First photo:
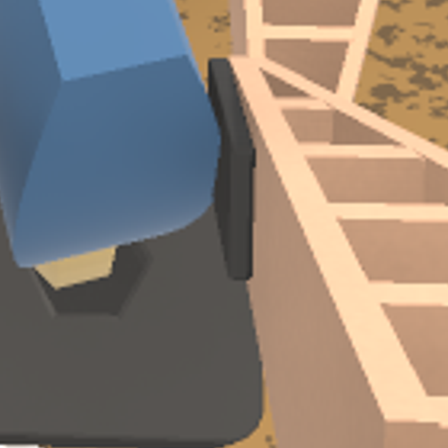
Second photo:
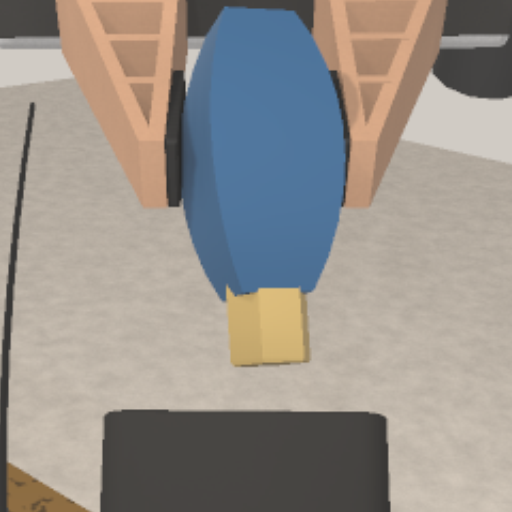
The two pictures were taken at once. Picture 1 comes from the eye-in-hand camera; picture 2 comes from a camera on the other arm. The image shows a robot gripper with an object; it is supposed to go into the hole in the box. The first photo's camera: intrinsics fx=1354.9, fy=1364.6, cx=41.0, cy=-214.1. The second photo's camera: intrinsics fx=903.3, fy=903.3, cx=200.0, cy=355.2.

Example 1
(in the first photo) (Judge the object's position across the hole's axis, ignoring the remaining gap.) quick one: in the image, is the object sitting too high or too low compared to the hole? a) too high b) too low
a

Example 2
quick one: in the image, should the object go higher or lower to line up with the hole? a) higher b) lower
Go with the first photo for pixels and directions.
b

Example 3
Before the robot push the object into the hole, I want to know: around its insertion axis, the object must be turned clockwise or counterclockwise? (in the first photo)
Clockwise

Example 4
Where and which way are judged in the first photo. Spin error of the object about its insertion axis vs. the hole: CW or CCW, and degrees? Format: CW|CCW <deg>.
CCW 16

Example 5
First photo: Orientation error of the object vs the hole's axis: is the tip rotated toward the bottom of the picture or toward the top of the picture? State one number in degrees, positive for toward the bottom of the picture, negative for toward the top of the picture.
11

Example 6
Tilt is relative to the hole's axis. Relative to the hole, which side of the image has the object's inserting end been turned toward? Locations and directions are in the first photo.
Left

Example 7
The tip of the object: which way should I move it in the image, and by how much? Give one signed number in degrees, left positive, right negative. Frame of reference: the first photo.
-4°

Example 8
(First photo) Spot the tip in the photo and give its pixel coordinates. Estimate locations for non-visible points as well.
(69, 236)

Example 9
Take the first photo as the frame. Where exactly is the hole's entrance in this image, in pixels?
(87, 257)

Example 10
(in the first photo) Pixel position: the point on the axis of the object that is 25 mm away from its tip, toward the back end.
(83, 153)

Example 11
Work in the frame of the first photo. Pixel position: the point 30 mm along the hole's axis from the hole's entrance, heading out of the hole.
(87, 215)

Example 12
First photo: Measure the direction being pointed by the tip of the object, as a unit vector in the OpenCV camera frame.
[-0.05, 0.62, 0.78]

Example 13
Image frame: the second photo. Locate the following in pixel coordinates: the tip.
(271, 364)

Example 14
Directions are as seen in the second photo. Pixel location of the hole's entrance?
(256, 433)

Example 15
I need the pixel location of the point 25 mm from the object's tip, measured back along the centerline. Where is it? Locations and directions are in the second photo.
(261, 210)

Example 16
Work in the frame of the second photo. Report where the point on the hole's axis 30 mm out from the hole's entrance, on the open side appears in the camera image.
(256, 255)

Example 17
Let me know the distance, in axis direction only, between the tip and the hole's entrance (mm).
11.2 mm

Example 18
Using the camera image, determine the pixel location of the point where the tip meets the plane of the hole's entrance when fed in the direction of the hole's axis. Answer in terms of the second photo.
(271, 432)

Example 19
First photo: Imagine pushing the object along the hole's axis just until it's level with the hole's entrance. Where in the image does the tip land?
(70, 251)
